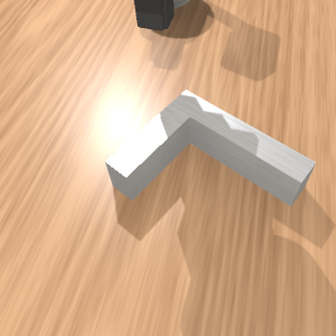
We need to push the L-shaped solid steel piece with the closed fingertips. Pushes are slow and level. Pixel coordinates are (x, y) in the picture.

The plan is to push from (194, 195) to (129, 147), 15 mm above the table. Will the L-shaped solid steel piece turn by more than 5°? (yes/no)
yes
